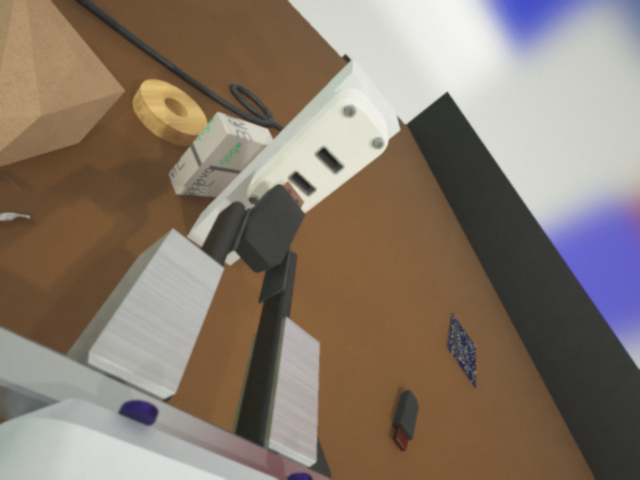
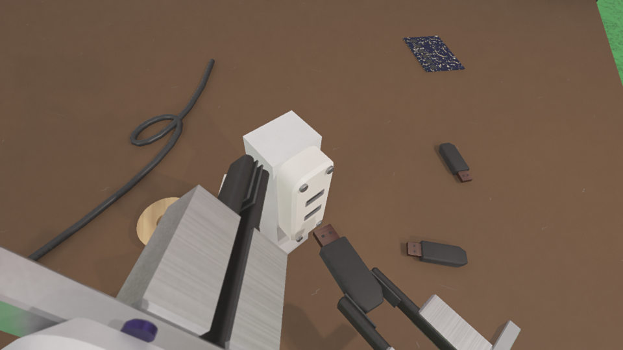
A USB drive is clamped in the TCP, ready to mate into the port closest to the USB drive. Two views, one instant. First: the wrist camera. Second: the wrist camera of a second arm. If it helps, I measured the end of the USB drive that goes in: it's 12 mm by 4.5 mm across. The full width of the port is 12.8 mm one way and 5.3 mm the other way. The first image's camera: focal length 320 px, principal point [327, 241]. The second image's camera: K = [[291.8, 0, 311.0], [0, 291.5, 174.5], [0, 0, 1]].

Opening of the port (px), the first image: [302, 183]
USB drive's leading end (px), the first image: [292, 193]
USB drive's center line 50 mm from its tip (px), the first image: [252, 253]
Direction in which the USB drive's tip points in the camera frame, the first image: [0.16, -0.49, 0.86]
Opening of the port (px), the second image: [312, 212]
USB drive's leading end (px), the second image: [321, 228]
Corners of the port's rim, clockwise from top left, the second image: [305, 216], [320, 204], [319, 208], [304, 220]
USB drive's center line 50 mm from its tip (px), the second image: [371, 304]
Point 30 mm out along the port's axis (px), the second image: [346, 248]
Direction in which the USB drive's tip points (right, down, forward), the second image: [-0.50, -0.68, 0.53]
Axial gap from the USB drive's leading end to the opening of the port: 11.2 mm
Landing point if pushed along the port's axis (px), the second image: [309, 215]
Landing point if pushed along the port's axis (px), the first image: [296, 181]
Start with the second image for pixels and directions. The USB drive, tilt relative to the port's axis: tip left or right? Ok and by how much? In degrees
Right, 9°
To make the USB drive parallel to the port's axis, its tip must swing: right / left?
Left
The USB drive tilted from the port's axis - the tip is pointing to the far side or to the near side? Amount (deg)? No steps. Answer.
Far side, 8°
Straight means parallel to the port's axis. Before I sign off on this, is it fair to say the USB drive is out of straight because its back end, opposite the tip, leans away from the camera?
No
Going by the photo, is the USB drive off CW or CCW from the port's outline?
It's off 6° CW.
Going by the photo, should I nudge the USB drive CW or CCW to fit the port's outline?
Nudge it 6° CCW.
